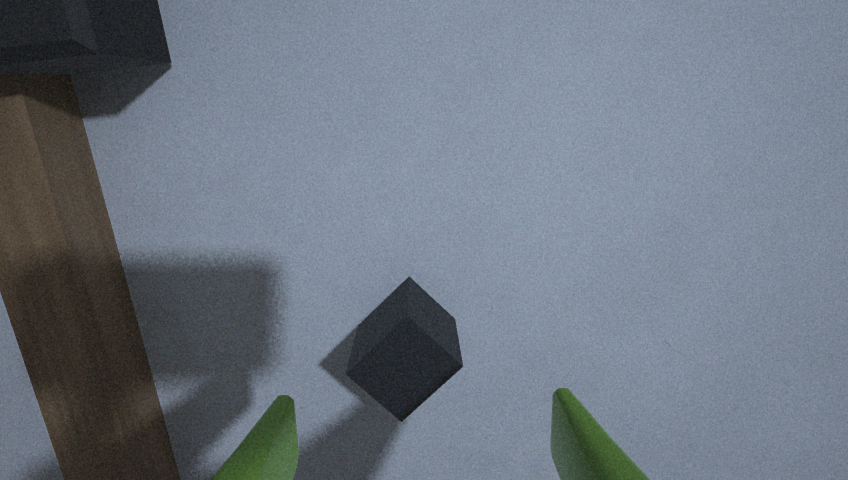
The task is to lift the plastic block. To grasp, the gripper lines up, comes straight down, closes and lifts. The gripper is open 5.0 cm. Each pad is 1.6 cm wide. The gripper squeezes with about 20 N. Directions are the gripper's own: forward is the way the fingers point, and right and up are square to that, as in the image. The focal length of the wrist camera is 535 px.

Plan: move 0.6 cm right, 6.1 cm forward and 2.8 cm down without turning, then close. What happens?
A finger catches its edge, and pushes it aside.

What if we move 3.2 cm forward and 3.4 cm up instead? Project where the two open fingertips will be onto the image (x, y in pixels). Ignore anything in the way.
(315, 220) and (525, 216)

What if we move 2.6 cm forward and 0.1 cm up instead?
(319, 357) and (525, 352)
